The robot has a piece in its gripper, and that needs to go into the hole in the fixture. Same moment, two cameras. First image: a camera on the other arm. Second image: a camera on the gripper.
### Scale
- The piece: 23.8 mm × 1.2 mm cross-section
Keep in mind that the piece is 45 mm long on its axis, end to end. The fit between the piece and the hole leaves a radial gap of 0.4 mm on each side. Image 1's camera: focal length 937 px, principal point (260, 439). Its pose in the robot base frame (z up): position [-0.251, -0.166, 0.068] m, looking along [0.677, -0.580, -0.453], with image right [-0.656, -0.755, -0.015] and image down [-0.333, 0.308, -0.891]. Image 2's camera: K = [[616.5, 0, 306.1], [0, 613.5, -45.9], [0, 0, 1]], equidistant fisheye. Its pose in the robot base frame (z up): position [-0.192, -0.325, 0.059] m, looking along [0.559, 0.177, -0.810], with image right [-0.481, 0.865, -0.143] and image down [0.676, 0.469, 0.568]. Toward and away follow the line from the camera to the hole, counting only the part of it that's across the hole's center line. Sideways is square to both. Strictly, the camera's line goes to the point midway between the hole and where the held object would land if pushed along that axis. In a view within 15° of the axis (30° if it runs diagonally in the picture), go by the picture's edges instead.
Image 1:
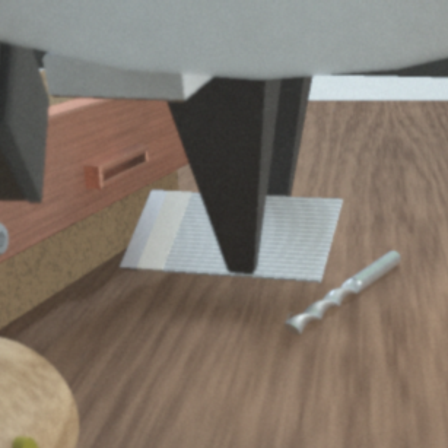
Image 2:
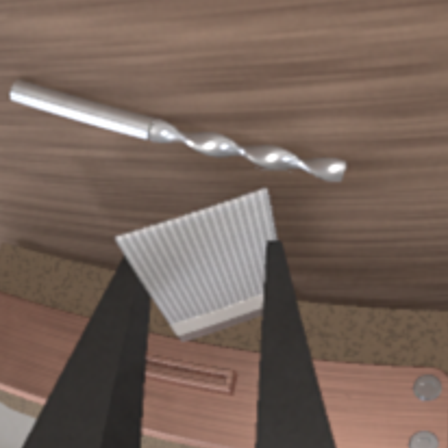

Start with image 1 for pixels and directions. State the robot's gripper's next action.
Roll the piece 31 degrees clockwise, as seen from its tail end. Shift the piece 14.0 mm up in the image and 10.5 mm away from the camera. Then push it straight in.
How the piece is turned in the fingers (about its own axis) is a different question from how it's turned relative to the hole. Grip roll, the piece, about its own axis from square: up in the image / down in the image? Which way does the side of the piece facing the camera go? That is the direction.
down
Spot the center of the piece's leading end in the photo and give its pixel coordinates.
(137, 229)
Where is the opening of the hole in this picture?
(126, 166)
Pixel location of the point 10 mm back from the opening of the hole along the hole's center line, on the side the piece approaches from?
(166, 168)
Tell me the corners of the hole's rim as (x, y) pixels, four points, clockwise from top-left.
(103, 172), (146, 152), (147, 161), (104, 181)
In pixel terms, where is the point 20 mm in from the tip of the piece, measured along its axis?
(220, 233)
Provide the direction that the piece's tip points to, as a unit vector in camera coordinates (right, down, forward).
[-0.96, -0.11, 0.27]
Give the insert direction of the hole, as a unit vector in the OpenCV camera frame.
[-0.96, -0.12, 0.26]
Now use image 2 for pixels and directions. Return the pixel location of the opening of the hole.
(168, 368)
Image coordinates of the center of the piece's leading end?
(235, 322)
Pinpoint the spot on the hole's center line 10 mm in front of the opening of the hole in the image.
(157, 354)
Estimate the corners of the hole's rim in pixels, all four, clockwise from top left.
(117, 352), (226, 375), (224, 383), (114, 360)
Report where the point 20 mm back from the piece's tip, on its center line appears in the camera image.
(219, 284)
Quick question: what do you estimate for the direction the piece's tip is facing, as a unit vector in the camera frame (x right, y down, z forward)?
[0.05, 0.82, 0.58]
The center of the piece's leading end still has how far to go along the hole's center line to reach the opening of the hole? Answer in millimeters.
7.5 mm
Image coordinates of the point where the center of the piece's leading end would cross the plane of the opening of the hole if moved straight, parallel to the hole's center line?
(240, 334)
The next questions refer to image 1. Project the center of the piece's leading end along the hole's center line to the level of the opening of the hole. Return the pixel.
(106, 227)
